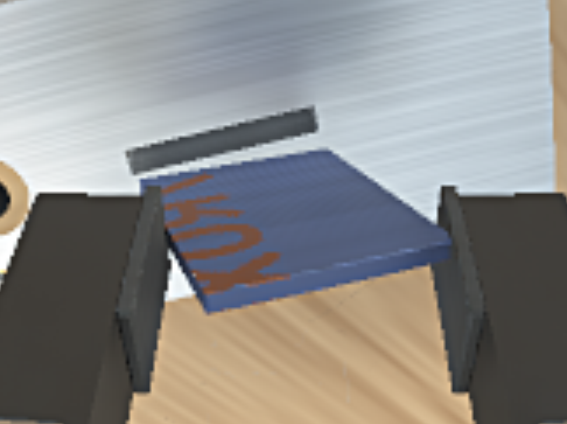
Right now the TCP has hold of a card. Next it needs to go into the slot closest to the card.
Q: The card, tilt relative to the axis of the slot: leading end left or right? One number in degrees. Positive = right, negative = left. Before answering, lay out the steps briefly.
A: Leading end at [235, 170]
30 mm back along its center line: [329, 267]
If it were straight, that would be at [266, 322]
The difference has a component of 72.0 px right
At about 11.08 px/mm, that's 72.0 / 11.08 = 6.5 mm
Its back end leans asin(6.5 / 30) = 13° that way, so its leading end points left
Answer: -13
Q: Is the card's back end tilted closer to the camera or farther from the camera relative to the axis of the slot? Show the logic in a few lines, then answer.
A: Leading end at [235, 170]
30 mm back along its center line: [329, 267]
If it were straight, that would be at [266, 322]
The difference has a component of 35.6 px closer to the camera
At about 8.81 px/mm, that's 35.6 / 8.81 = 4.0 mm
Its back end leans asin(4.0 / 30) = 8° that way, so its leading end points farther from the camera
Answer: Closer
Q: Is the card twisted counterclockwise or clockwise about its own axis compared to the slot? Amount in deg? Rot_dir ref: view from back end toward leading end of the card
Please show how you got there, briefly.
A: Across its leading end, its midline runs from [139, 187] to [326, 155]
Matched to the slot, that would run from [143, 202] to [325, 140]
So it's rolled about 9° clockwise
Answer: Clockwise, 9 deg
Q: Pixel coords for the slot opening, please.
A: [222, 140]
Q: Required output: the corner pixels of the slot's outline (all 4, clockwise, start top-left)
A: [124, 150], [314, 105], [319, 131], [132, 175]
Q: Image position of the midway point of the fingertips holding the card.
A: [301, 226]
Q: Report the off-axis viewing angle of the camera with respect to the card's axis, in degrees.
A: 24 deg
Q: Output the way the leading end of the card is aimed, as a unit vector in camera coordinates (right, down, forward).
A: [-0.35, -0.30, 0.89]
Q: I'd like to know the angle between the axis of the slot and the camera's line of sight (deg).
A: 26 deg
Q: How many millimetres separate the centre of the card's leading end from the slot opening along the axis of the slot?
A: 9.0 mm
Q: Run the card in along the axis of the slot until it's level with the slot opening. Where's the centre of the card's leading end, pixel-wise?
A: [229, 139]
